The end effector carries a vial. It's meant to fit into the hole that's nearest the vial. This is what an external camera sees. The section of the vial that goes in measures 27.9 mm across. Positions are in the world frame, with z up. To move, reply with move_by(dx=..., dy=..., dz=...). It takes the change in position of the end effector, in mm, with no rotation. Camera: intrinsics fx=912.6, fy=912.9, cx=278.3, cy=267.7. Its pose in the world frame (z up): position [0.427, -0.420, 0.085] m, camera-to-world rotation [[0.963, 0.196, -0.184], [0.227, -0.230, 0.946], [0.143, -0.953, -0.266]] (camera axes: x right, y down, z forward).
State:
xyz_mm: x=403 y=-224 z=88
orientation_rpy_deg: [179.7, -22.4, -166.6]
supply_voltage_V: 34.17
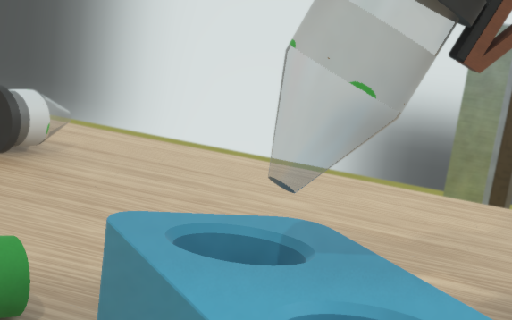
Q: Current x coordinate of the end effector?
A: 403
